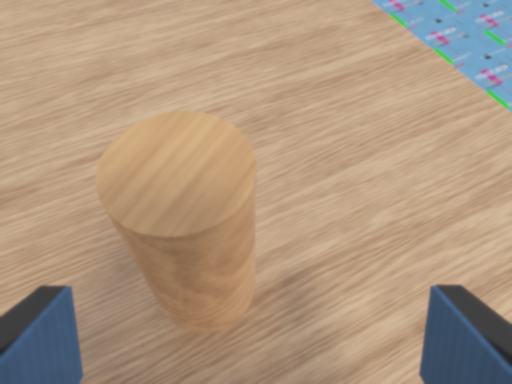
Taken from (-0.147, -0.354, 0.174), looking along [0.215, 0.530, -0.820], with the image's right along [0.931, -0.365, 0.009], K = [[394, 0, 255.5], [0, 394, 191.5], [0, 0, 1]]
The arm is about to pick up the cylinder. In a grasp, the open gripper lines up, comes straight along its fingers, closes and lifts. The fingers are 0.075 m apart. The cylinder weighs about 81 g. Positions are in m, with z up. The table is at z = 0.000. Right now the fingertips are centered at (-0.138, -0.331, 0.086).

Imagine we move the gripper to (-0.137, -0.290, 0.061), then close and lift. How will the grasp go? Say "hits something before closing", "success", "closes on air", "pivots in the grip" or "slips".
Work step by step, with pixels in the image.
Open fingertips: (93, 231) and (324, 231)
Their height above the table: 0.061 m
Way in: clear.
The fingers overlap it by 0.029 m from their tips.
Width at the pads: 0.044 m
Once gripped, the pads press on it about 5° from head-on.
Weight: about 81 g
Center of mass: (195, 239)
The pads can hold that.
Answer: success

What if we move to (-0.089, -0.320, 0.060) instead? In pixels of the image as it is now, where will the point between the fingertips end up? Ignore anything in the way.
(385, 263)

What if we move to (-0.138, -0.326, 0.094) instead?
(243, 298)

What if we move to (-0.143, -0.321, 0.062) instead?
(221, 328)

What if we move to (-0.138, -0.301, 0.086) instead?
(209, 220)

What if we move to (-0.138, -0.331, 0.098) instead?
(251, 314)

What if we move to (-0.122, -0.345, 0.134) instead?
(441, 274)

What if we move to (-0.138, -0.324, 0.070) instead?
(242, 323)
